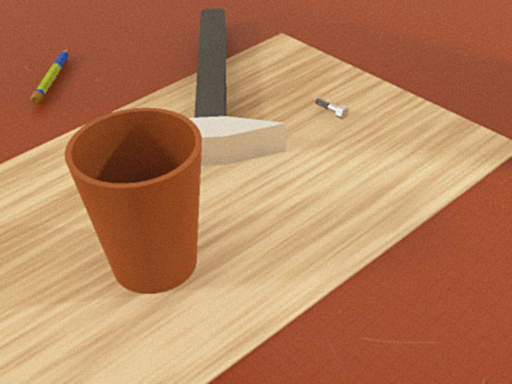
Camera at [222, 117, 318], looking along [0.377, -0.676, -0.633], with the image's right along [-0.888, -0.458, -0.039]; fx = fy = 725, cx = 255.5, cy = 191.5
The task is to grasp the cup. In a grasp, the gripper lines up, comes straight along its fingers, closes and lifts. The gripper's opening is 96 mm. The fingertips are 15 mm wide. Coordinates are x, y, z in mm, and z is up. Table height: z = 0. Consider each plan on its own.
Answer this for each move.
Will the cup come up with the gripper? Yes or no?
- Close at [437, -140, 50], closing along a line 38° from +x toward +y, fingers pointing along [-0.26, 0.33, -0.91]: Yes
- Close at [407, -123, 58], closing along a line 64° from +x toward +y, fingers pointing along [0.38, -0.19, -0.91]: No
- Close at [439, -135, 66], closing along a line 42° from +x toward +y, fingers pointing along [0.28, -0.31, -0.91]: Yes
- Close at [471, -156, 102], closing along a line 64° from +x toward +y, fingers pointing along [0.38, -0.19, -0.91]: No
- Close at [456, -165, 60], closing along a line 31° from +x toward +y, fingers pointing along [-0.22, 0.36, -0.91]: No
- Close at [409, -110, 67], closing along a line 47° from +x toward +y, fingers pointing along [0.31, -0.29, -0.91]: No
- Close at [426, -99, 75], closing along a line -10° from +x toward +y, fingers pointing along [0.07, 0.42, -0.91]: No
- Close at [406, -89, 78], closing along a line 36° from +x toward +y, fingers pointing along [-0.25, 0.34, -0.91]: No
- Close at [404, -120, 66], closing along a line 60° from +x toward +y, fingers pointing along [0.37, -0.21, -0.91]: No
